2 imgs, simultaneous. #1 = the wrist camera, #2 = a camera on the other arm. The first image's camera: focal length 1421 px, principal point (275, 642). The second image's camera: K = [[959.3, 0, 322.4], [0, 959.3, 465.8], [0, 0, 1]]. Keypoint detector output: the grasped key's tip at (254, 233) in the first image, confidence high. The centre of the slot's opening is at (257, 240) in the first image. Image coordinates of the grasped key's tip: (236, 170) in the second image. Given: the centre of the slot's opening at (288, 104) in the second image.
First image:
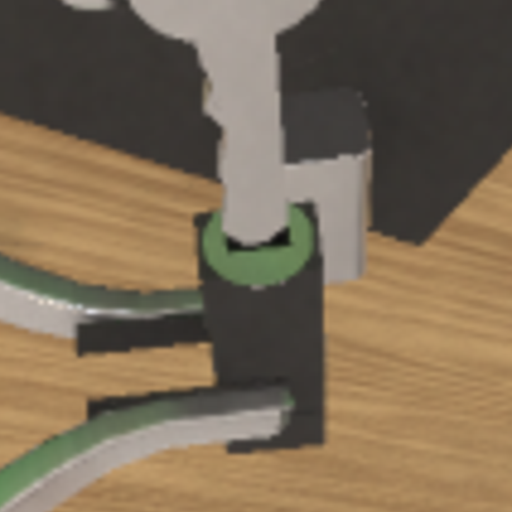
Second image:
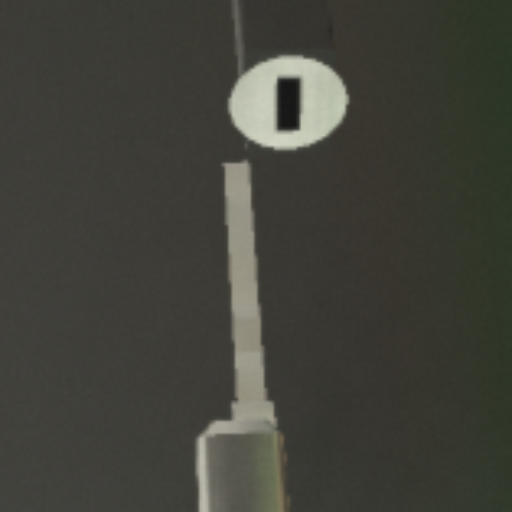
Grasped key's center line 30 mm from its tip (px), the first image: (235, 47)
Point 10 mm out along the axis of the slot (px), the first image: (253, 188)
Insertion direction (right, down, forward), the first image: [0.04, 0.36, 0.93]
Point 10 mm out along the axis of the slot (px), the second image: (296, 168)
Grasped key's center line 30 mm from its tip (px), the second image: (250, 396)
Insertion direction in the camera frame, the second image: [-0.10, -0.89, 0.44]
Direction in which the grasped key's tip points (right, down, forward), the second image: [-0.09, -0.89, 0.44]
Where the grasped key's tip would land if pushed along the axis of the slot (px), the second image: (230, 103)
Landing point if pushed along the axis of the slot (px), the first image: (258, 285)
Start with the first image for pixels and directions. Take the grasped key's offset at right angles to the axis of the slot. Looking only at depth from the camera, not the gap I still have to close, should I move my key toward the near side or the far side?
Toward the far side.
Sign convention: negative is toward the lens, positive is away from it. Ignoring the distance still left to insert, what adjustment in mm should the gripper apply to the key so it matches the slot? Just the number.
7
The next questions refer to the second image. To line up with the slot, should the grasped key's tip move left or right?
Right
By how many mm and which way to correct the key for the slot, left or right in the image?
7 mm right
